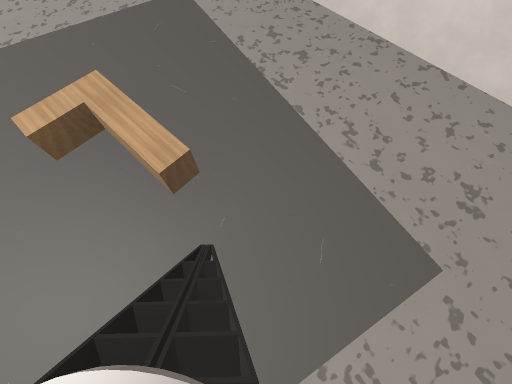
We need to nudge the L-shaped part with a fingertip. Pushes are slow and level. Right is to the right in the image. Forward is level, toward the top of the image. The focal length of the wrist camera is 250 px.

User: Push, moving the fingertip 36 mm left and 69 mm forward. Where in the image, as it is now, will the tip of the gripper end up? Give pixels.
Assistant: [165, 152]

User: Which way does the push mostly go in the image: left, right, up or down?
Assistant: up

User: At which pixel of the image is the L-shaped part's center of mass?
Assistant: [113, 127]

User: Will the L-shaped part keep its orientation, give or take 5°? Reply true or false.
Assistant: false

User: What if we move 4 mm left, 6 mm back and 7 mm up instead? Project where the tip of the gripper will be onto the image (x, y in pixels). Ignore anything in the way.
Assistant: [197, 256]

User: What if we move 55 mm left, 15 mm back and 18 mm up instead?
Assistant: [86, 271]

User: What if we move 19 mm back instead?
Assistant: [204, 284]
